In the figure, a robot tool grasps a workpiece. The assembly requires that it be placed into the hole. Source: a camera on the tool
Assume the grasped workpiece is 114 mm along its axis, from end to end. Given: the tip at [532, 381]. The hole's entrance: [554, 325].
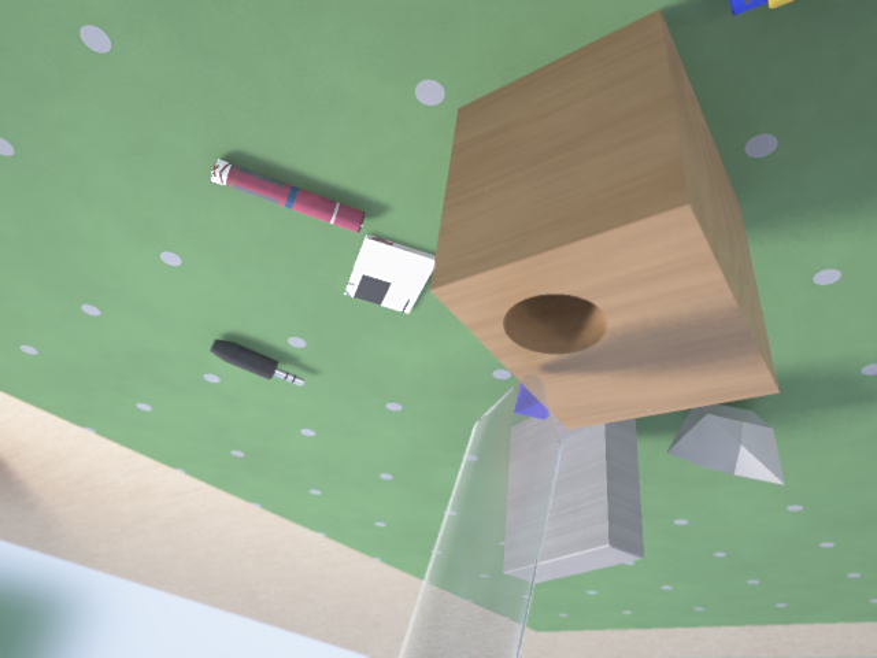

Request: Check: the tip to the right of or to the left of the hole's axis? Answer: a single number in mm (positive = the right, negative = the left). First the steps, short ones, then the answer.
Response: Tip at [532, 381], hole at [554, 325]
Gap along the axis ≈ 3.0 mm
Pushed straight in, it lands at [532, 370]
Its miss has a component of 20.7 px to the left
Scale that way ≈ 4.62 px/mm
Offset = 20.7 / 4.62 = 4.5 mm
Final answer: -4.5
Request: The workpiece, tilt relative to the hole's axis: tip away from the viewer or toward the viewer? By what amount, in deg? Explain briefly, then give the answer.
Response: If it were straight, the workpiece would be seen about 59° from end-on
It's seen about 50° from end-on
Its tail end leans 59 - 50 = 9° toward the viewer, so its tip points away from the viewer
Final answer: away, 9°
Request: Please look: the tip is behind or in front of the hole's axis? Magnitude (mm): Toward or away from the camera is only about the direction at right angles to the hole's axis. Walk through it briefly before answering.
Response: Tip at [532, 381], hole at [554, 325]
Gap along the axis ≈ 3.0 mm
Pushed straight in, it lands at [532, 370]
Its miss has a component of 45.3 px away from the viewer
Scale that way ≈ 2.54 px/mm
Offset = 45.3 / 2.54 = 17.8 mm
Final answer: behind, 17.8 mm
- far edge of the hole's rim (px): [553, 354]
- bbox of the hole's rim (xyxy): [503, 293, 607, 354]
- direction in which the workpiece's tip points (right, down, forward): [0.30, -0.68, 0.67]
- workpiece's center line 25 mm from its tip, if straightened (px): [528, 485]
